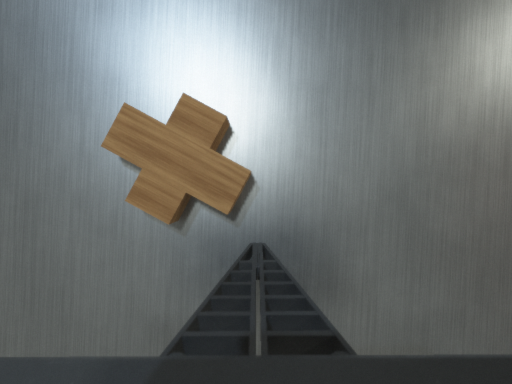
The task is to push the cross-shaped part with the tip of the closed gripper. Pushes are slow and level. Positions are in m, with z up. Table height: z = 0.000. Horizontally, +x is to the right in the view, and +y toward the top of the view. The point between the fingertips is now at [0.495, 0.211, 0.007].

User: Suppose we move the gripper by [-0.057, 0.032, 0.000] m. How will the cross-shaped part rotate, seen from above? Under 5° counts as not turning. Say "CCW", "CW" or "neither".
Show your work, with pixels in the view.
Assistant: The push goes from [257, 248] to [157, 192].
In the view, it goes mostly left.
The center of mass is at [180, 160].
The push's line passes below the center of mass.
Pushing left, below the center of mass, turns it clockwise.
Answer: CW
